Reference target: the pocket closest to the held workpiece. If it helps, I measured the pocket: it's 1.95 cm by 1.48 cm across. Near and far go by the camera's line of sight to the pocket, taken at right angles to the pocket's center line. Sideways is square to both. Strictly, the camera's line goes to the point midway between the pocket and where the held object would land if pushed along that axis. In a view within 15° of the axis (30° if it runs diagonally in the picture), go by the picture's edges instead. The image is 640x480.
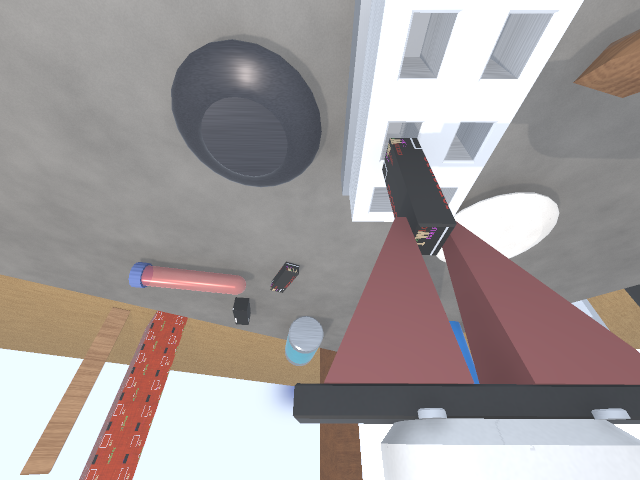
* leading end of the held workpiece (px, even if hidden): [398, 153]
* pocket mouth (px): [400, 143]
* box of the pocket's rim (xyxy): [381, 123, 422, 161]
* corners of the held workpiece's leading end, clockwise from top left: [390, 138], [414, 138], [405, 167], [383, 167]
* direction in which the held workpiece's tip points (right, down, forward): [0.00, -0.78, 0.63]
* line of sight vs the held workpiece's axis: 36°
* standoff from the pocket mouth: 1 mm
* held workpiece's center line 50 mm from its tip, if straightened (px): [425, 231]
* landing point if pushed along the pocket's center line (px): [397, 152]
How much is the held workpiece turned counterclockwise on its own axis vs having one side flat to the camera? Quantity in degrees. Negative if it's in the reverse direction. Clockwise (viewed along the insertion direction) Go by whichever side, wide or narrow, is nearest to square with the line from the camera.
-30
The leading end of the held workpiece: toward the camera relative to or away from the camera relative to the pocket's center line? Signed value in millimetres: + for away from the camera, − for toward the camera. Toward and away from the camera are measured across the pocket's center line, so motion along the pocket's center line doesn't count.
4
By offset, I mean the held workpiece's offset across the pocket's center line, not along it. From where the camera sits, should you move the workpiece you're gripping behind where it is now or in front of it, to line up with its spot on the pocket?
In front
